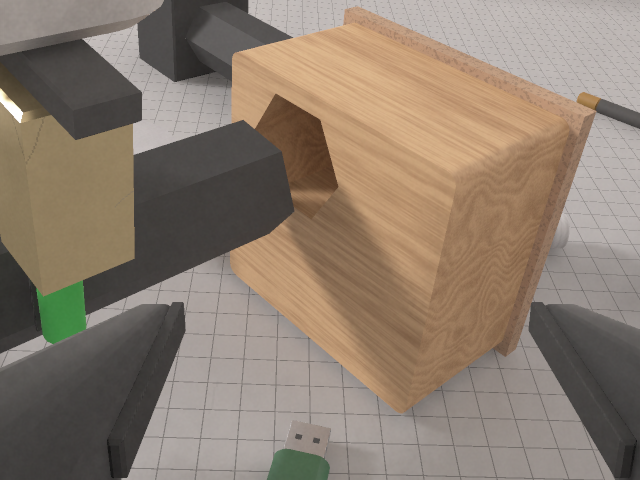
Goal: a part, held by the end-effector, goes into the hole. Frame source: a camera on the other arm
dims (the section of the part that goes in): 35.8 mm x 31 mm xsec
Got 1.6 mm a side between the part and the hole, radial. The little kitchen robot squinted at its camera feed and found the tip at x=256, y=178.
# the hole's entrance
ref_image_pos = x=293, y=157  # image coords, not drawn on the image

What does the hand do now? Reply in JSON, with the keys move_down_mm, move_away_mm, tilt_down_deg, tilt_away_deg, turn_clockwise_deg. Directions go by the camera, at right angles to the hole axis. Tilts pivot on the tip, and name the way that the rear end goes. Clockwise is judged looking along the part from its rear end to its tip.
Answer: {"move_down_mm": -1.8, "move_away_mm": -5.7, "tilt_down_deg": 0, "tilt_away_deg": 0, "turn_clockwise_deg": -7}
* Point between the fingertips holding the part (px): x=21, y=275
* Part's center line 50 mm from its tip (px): x=104, y=236
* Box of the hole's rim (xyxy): [255, 96, 336, 215]
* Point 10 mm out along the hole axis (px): x=268, y=167
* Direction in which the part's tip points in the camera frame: [0.74, -0.35, 0.58]
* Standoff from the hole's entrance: 11.4 mm
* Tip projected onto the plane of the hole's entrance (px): x=285, y=166
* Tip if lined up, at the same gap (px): x=264, y=168
